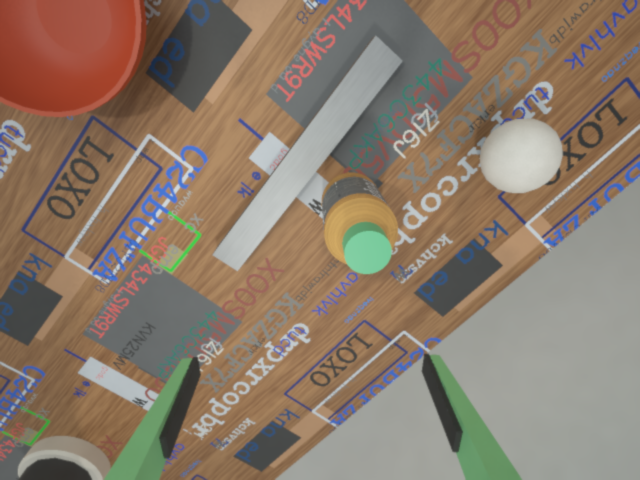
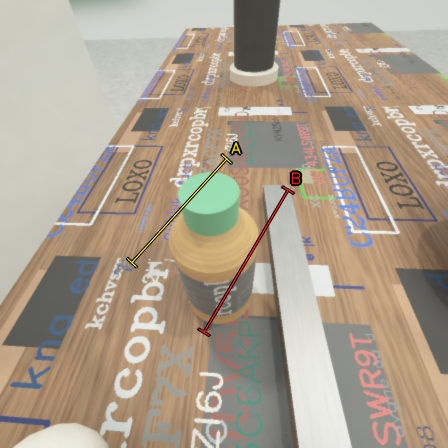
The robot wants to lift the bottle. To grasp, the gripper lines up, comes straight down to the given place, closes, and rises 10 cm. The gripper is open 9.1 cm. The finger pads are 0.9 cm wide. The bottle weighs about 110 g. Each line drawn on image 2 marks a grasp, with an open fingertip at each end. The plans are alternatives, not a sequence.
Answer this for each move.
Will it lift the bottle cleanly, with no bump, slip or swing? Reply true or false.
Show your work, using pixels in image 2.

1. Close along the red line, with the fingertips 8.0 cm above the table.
Open fingertips: (204, 332) and (287, 190)
Way in: clear.
Between the pads: nothing. They close 0.3 cm to the side of it.
Answer: false

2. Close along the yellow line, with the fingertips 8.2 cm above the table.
Open fingertips: (131, 262) and (226, 158)
Way in: clear.
The fingers overlap it by 0.2 cm from their tips.
They only catch its edge, so the first finger pushes it aside.
Answer: false
